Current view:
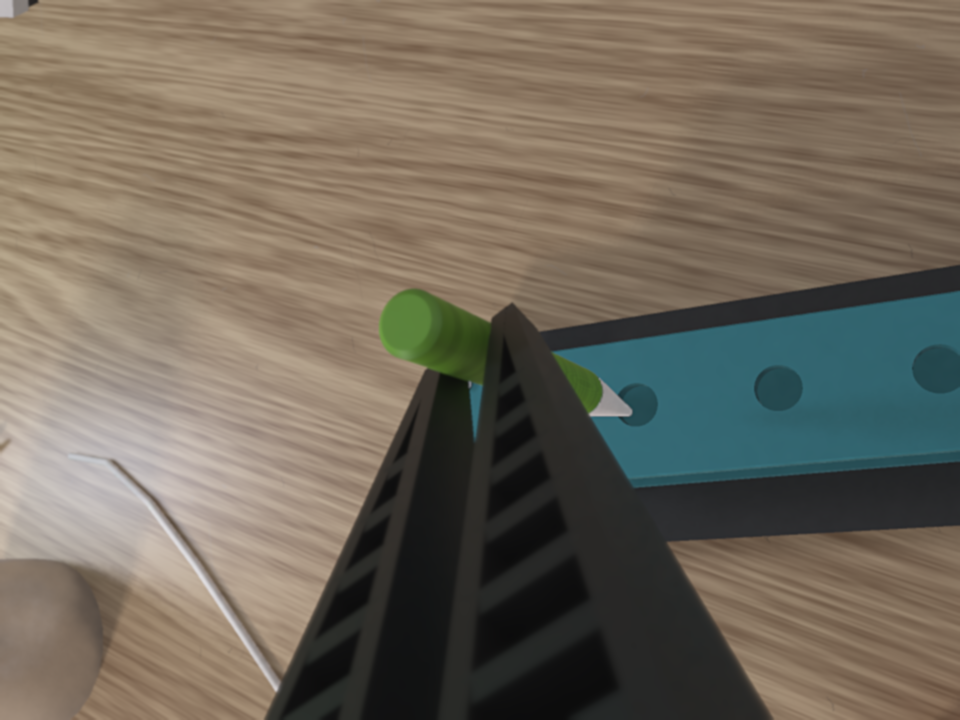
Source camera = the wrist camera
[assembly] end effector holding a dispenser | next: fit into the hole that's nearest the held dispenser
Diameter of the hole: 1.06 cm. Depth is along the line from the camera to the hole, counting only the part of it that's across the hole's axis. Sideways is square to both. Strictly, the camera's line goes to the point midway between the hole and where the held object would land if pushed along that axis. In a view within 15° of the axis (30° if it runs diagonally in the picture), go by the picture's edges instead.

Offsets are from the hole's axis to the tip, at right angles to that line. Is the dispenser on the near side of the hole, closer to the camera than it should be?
Yes
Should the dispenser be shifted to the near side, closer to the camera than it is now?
No
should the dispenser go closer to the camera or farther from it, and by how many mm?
farther from the camera, 3.1 mm
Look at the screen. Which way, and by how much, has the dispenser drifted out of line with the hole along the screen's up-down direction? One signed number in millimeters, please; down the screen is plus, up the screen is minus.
+2.2 mm
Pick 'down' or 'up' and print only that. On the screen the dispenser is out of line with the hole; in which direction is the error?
down
